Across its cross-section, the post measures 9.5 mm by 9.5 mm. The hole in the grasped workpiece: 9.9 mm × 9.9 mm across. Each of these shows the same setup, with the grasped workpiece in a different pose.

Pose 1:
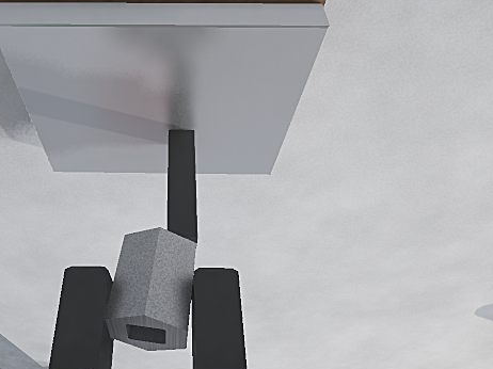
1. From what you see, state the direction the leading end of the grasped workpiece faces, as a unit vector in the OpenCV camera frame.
[0.14, -0.70, 0.70]
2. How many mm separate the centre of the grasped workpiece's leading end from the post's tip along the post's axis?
4.9 mm

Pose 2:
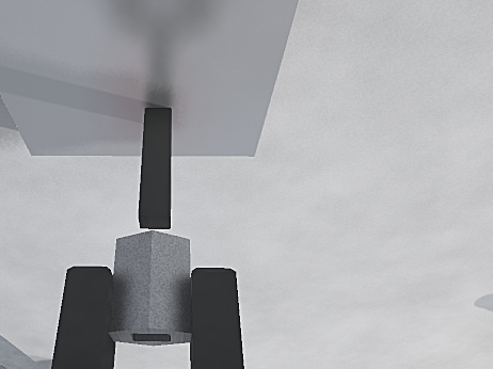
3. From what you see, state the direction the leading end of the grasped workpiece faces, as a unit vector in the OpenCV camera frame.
[0.02, -0.81, 0.58]
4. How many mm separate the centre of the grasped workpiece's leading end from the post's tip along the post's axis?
7.4 mm

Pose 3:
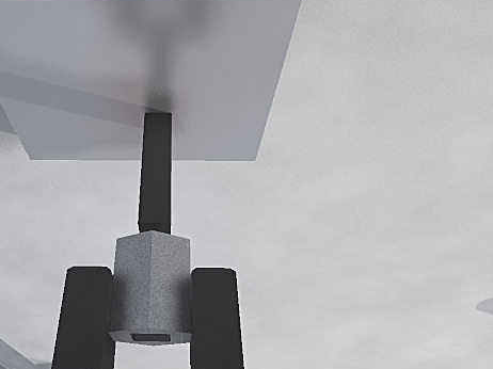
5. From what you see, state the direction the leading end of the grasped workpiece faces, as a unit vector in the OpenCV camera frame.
[0.02, -0.81, 0.58]
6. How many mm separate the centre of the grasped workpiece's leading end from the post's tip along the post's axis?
5.3 mm

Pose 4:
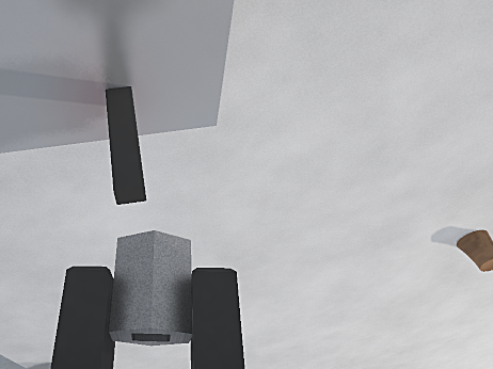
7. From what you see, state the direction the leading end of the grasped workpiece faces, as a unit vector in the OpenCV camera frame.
[0.02, -0.81, 0.58]
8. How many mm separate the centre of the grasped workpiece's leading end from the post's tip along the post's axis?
16.3 mm

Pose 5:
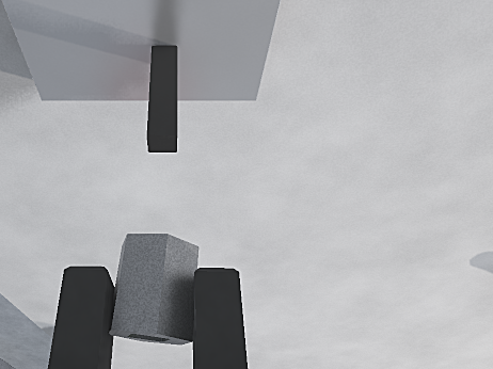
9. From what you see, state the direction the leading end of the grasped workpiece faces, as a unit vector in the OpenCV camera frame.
[0.11, -0.85, 0.52]
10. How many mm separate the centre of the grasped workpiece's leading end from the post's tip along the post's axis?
30.7 mm

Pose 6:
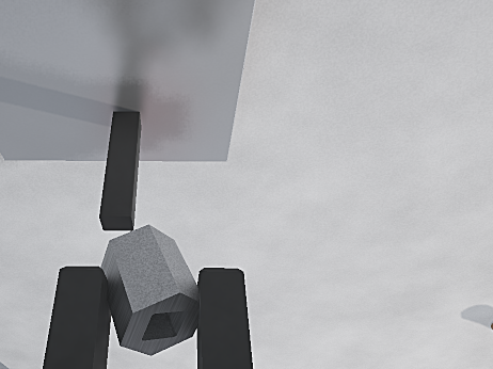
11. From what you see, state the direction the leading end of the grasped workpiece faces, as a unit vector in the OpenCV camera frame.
[-0.33, -0.51, 0.79]
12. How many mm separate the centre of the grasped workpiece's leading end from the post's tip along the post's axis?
7.8 mm

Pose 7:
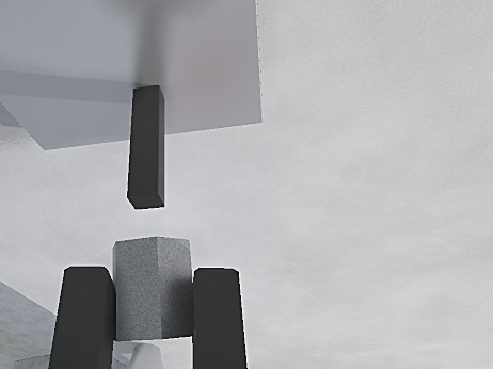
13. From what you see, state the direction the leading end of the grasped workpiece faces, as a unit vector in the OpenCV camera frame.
[-0.06, -0.91, 0.40]
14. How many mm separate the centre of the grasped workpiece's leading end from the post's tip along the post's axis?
12.2 mm

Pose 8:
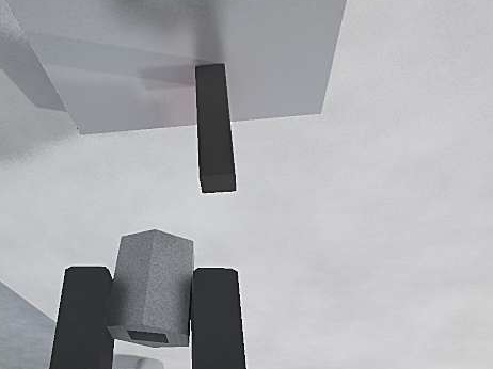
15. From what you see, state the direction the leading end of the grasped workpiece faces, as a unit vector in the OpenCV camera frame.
[0.11, -0.78, 0.61]
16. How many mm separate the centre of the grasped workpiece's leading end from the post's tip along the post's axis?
11.1 mm
